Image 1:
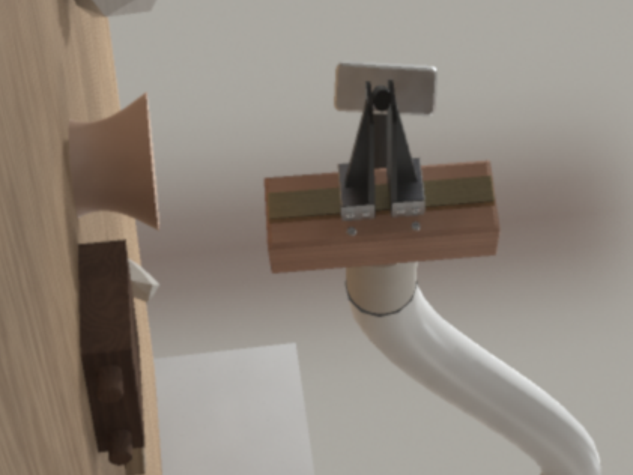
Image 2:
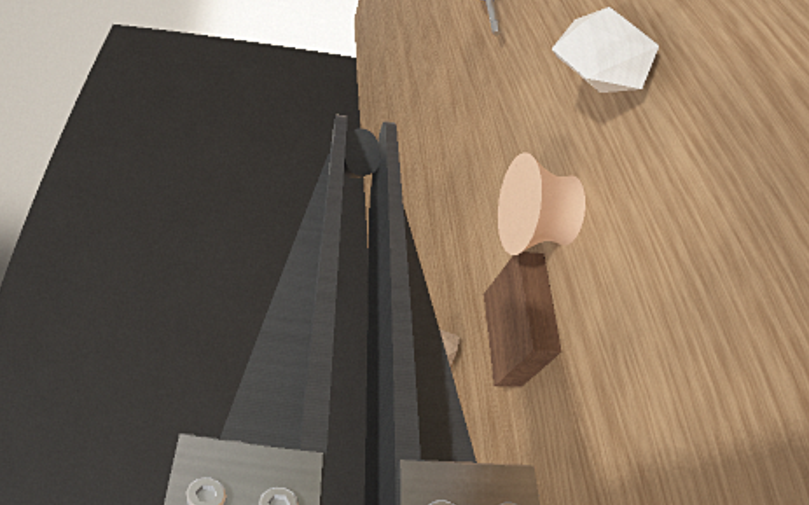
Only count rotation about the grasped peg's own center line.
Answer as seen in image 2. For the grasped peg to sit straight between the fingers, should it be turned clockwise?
yes
